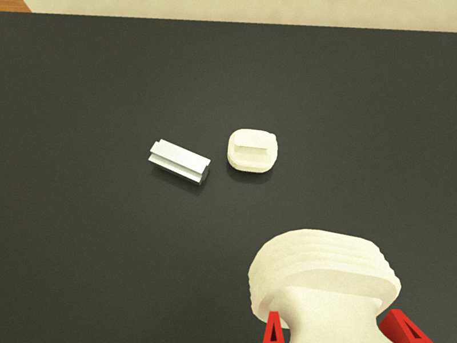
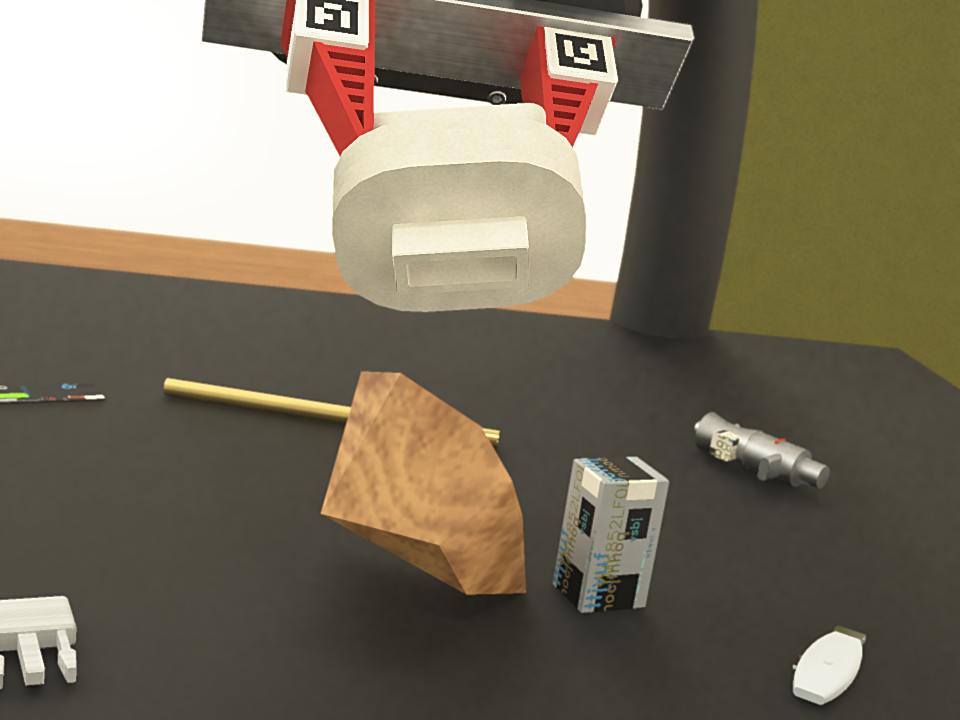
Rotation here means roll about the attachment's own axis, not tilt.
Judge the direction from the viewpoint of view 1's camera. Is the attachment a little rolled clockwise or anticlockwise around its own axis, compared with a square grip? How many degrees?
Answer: Clockwise, 15 degrees
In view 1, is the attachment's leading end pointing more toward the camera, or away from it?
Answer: Away
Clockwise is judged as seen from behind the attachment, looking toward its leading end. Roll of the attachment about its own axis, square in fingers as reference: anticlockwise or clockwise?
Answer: Clockwise
